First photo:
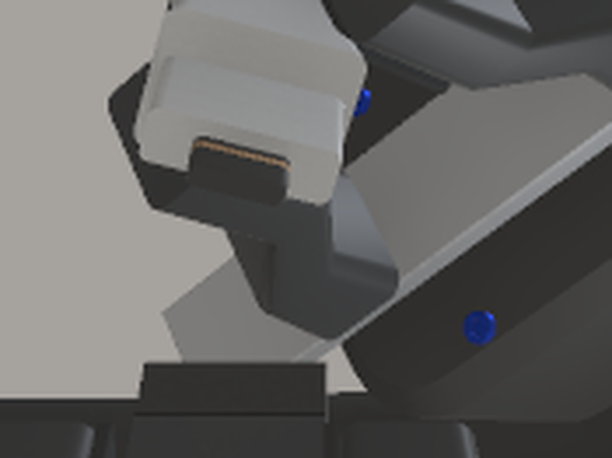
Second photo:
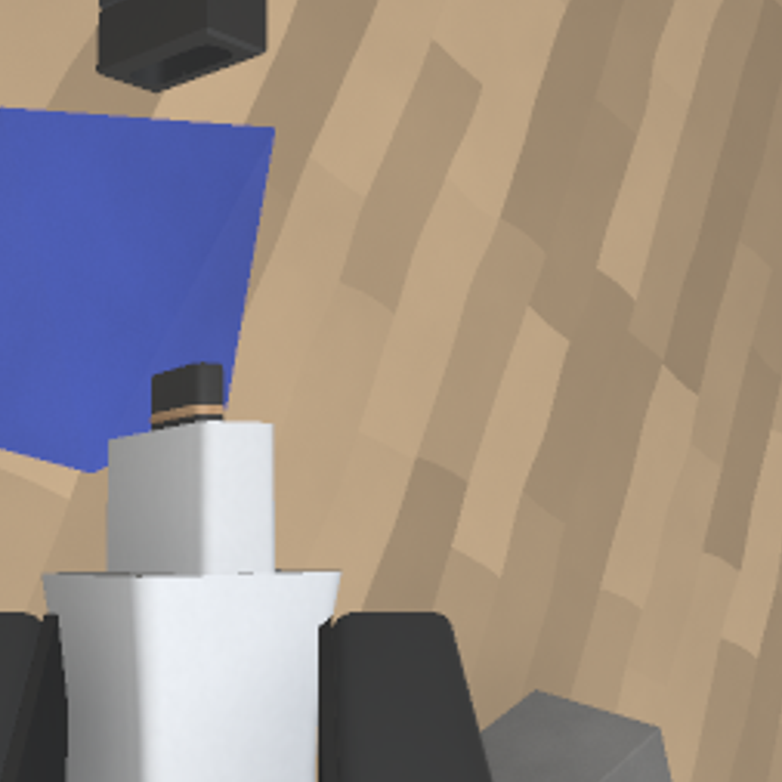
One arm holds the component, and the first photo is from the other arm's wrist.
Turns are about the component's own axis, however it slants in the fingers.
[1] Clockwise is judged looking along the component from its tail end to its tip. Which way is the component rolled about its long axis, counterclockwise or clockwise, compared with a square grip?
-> Clockwise

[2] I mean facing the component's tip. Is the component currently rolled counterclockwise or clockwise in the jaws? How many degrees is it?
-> 31° counterclockwise

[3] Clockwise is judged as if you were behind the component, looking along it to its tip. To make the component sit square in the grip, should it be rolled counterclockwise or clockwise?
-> Counterclockwise

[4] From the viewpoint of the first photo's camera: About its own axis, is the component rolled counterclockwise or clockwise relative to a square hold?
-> Counterclockwise
